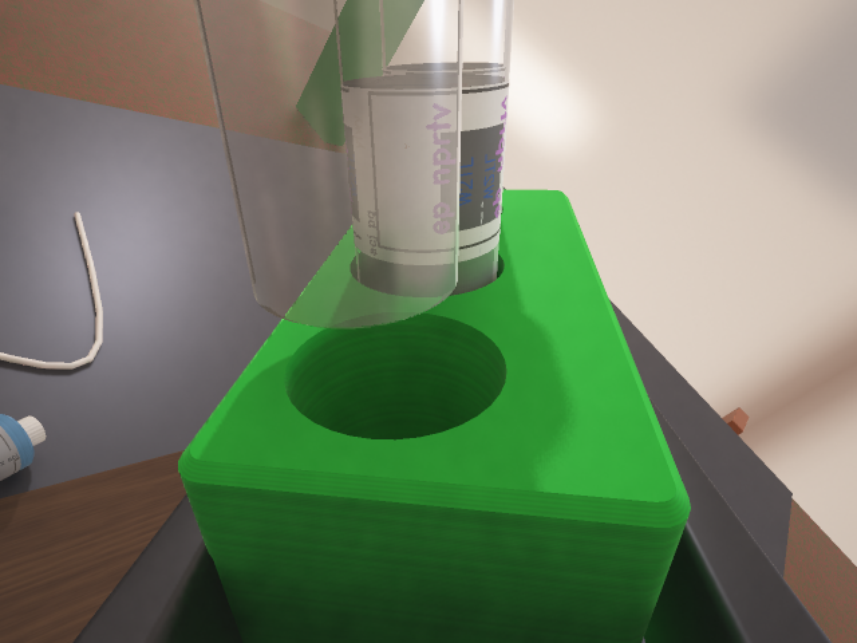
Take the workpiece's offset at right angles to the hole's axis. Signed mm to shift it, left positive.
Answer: -5 mm
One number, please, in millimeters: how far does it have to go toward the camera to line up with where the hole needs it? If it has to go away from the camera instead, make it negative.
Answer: +6 mm
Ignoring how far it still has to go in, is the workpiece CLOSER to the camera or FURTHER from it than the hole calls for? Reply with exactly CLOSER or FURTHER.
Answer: FURTHER
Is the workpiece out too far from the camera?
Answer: Yes
